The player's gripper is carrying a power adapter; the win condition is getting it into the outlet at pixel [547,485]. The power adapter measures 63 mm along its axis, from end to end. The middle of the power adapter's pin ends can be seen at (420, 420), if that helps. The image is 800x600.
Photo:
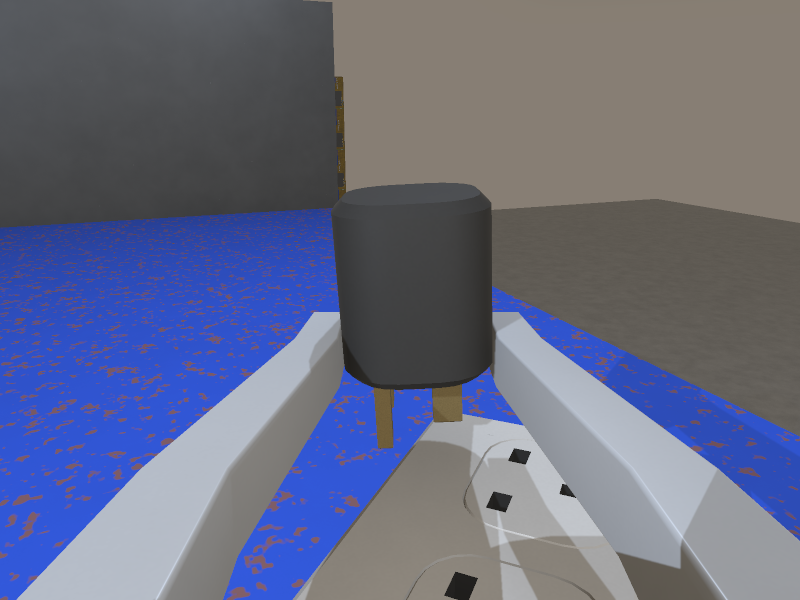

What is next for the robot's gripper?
Tilt the power adapter's back end 3 deg to the right, pivoting on its leading end. Roll it 23 deg clockwise, as seen from its back end. Move the power adapter 0.0338 m to the right and 0.0174 m toward the viewer. Then push it straight in.
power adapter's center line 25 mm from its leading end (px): (416, 337)
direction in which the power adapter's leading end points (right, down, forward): [0.05, 0.95, 0.31]
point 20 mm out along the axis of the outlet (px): (553, 413)
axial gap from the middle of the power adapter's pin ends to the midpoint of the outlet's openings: 0.0063 m
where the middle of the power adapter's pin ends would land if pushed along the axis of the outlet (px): (420, 440)
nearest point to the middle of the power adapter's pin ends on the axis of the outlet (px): (549, 463)
